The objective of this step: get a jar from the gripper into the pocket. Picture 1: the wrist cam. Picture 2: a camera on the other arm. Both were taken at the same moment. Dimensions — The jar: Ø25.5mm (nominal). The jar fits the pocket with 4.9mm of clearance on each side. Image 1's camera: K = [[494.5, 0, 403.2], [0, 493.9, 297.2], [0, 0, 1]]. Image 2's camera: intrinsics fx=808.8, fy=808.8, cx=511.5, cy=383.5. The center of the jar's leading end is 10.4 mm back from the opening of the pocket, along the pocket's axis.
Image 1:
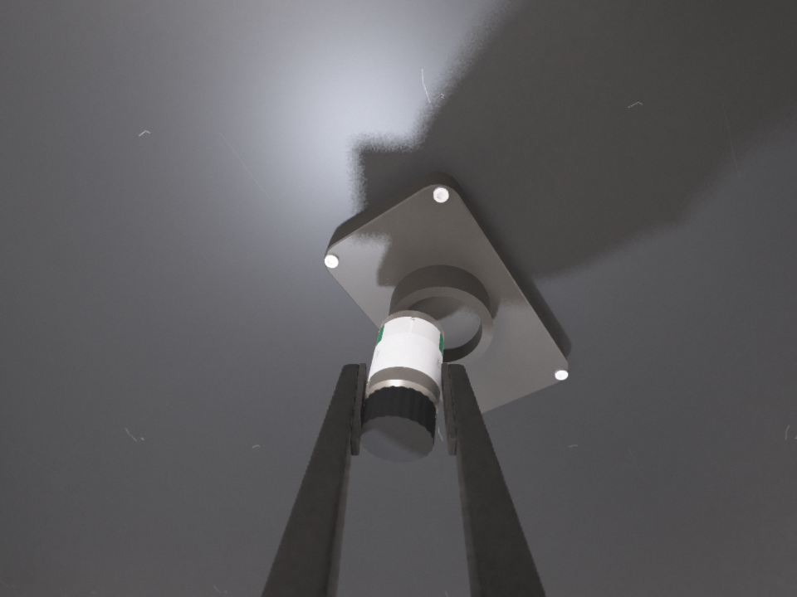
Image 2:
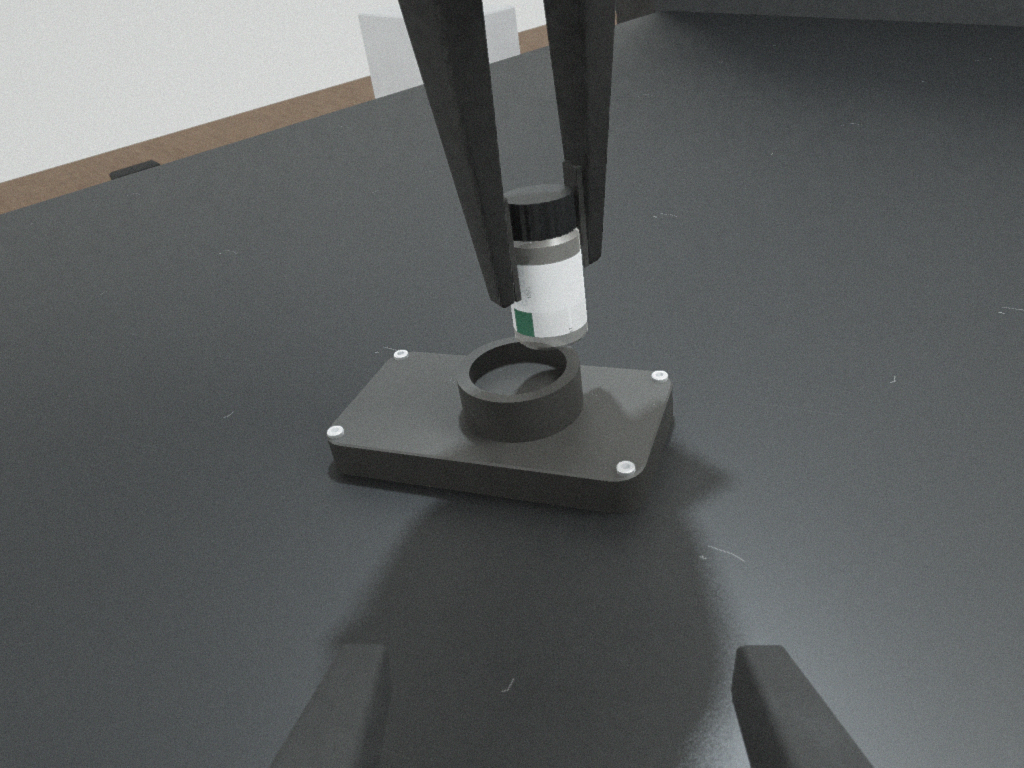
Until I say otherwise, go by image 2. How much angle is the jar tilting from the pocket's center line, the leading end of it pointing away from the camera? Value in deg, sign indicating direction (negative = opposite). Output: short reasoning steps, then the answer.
If it were straight, the jar would be seen about 60° from end-on
It's seen about 66° from end-on
Its tail end leans 66 - 60 = 6° away from the camera, so its leading end points towards the camera
Final answer: -6
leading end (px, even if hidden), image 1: [412, 331]
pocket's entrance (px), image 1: [439, 331]
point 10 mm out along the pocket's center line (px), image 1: [440, 346]
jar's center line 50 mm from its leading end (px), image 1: [396, 437]
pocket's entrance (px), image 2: [517, 366]
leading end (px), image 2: [551, 336]
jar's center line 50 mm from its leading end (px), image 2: [536, 196]
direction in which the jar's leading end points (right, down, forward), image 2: [0.12, 0.88, 0.45]
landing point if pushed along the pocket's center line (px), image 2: [554, 361]
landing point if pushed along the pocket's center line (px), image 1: [413, 316]
